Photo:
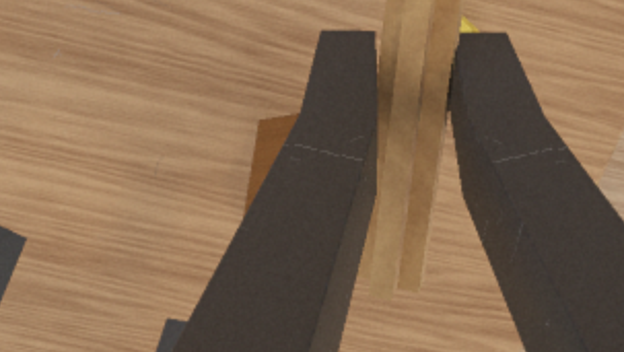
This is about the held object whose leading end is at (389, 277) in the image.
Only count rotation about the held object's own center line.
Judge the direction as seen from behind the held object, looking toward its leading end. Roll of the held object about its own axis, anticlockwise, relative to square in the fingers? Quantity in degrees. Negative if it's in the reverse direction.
-17
